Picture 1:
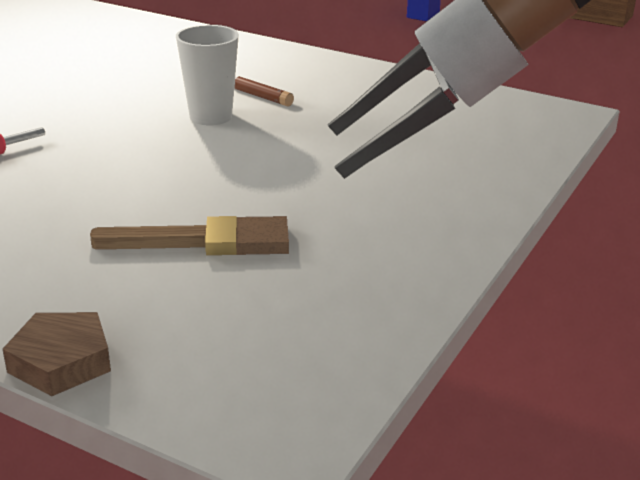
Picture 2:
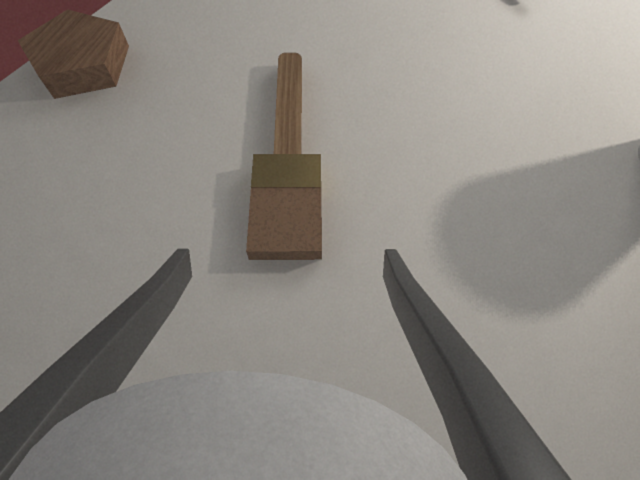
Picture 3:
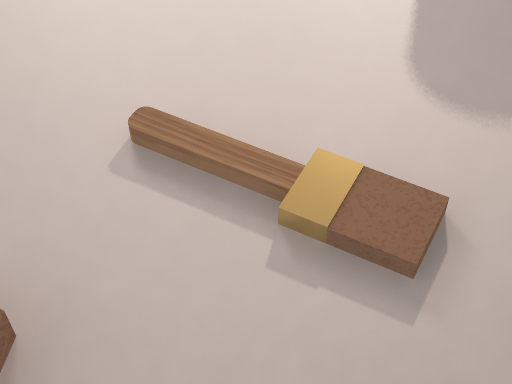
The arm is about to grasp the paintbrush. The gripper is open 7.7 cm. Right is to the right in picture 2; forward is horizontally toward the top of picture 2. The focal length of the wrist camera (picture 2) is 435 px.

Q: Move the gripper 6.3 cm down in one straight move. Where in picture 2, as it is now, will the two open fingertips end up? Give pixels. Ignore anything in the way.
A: (220, 312) and (366, 312)

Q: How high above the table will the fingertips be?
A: 2.1 cm

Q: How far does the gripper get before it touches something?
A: All the way

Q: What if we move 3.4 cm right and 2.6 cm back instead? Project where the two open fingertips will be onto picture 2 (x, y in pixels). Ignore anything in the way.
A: (272, 328) and (478, 328)

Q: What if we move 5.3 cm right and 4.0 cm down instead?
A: (322, 298) and (482, 298)
